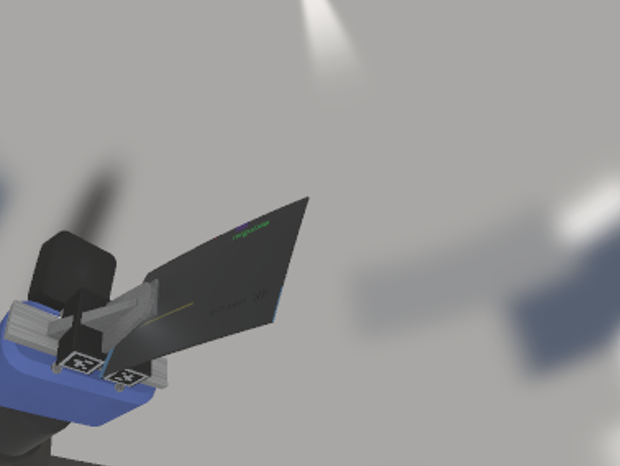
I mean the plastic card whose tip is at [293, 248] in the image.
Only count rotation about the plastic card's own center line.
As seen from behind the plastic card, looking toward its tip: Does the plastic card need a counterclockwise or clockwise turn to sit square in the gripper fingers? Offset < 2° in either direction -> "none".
Clockwise
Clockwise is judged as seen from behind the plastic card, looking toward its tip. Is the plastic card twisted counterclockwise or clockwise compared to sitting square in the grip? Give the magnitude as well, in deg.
15.9° counterclockwise
